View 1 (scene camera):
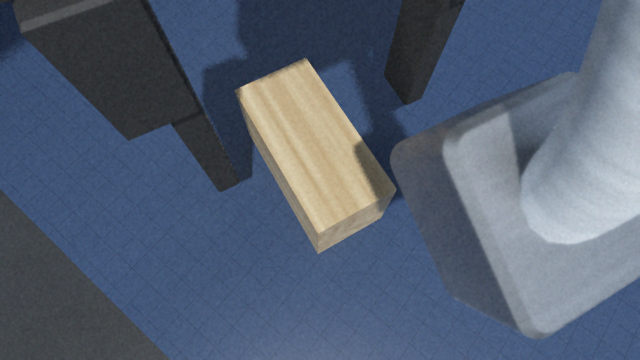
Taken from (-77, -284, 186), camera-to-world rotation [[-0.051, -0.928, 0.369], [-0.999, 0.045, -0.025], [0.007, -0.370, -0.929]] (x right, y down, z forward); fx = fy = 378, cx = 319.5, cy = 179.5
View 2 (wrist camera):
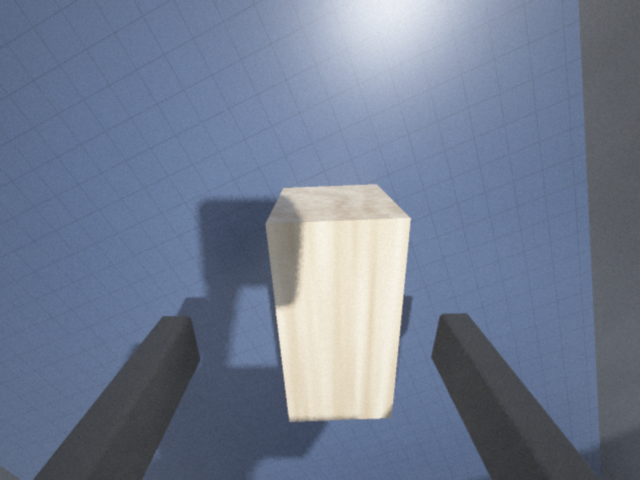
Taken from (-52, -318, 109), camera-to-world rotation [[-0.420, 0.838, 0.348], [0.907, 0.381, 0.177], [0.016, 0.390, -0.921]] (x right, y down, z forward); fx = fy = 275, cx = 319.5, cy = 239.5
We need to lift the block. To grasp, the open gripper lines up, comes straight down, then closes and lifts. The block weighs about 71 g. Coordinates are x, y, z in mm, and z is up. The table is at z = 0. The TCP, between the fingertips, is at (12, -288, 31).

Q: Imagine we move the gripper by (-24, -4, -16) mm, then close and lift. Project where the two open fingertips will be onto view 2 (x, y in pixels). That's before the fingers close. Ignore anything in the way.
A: (221, 258) and (444, 257)

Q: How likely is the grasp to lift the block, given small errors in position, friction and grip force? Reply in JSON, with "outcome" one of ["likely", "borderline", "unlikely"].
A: {"outcome": "likely"}
